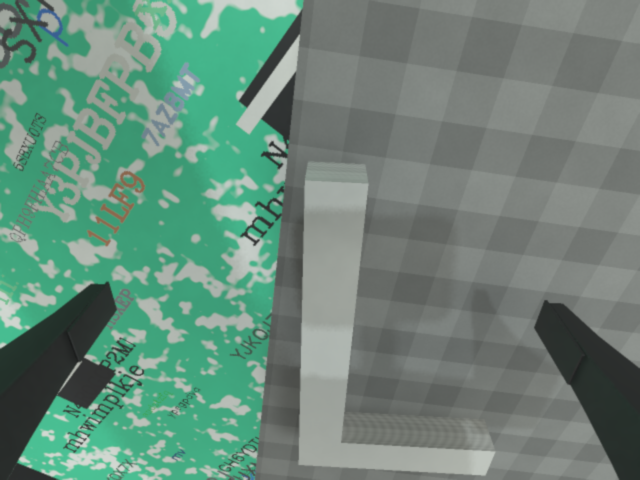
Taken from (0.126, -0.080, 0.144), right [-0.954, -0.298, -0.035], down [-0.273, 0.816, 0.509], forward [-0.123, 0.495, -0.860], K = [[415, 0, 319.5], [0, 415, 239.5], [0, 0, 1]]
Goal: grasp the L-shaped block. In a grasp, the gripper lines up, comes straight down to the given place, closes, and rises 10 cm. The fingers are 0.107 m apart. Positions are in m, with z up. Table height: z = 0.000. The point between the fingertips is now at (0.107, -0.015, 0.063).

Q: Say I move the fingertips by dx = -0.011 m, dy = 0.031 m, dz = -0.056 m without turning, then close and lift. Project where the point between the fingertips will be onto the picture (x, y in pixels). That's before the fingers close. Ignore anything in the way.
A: (330, 280)

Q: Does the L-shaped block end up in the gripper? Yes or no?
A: Yes

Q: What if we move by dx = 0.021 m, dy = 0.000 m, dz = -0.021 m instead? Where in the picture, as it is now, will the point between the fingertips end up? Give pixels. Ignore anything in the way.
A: (258, 239)

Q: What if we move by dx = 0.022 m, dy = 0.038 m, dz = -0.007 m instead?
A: (217, 362)
